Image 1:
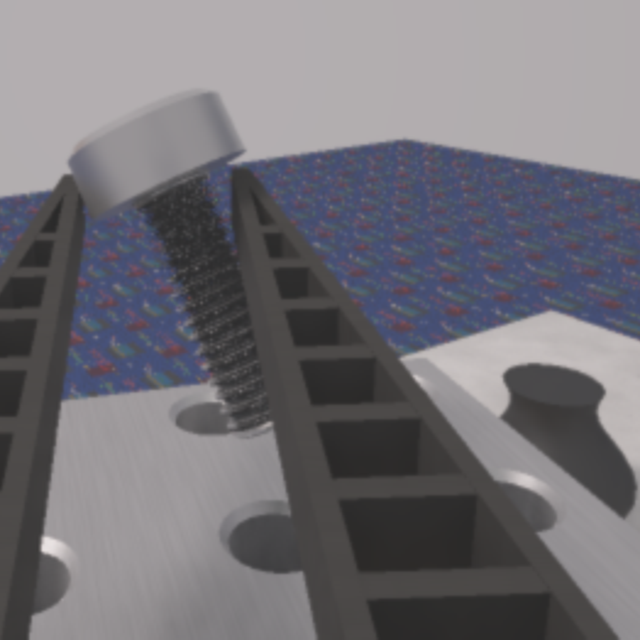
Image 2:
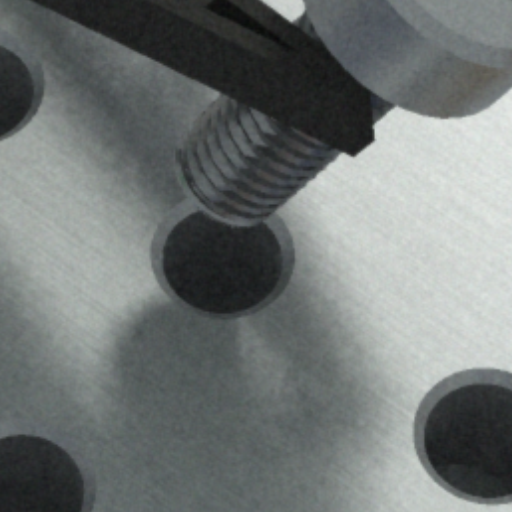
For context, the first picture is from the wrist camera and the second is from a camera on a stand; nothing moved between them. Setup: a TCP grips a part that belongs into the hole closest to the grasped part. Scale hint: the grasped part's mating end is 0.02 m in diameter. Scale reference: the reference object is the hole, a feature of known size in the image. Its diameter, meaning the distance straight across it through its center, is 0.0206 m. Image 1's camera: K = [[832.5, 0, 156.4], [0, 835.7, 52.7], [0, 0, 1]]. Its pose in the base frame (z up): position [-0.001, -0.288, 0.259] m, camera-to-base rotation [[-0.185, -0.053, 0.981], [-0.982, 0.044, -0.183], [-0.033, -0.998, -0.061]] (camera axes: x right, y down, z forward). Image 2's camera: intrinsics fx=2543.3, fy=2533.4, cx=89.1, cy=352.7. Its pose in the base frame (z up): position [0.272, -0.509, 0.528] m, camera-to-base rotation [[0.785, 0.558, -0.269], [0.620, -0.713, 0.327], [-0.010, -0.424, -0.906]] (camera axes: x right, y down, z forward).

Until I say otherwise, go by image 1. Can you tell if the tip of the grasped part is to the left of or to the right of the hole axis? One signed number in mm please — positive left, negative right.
-0.2

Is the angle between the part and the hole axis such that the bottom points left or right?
right

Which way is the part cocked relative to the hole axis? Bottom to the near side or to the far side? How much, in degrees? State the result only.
14 degrees to the near side

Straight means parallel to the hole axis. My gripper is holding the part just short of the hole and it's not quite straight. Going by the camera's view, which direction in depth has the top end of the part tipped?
Away from the camera

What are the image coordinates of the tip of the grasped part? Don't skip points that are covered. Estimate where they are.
[274, 418]

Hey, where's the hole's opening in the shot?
[276, 534]

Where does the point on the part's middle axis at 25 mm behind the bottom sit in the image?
[223, 305]

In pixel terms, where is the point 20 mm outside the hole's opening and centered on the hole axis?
[274, 443]

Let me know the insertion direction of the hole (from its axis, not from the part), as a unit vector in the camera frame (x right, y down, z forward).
[0.03, 1.00, 0.06]

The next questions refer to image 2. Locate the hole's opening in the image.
[222, 254]

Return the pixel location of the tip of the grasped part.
[224, 176]

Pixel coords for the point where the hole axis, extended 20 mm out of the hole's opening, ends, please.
[227, 198]

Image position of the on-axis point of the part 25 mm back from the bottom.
[306, 99]

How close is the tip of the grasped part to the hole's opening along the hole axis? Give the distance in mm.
26.0 mm

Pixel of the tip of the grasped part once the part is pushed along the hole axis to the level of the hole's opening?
[218, 250]

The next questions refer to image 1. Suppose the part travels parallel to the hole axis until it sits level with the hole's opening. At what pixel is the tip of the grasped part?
[277, 537]
